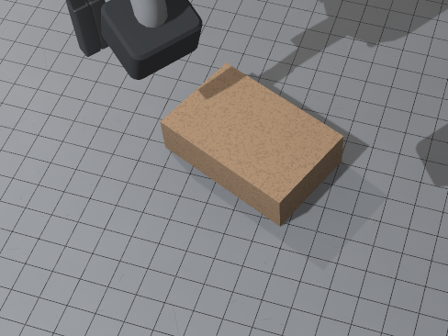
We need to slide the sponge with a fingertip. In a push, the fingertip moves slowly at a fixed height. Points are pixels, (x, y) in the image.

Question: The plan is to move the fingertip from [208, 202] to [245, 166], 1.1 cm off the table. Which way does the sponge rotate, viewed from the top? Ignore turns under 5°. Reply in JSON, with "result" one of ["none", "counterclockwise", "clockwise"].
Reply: {"result": "counterclockwise"}
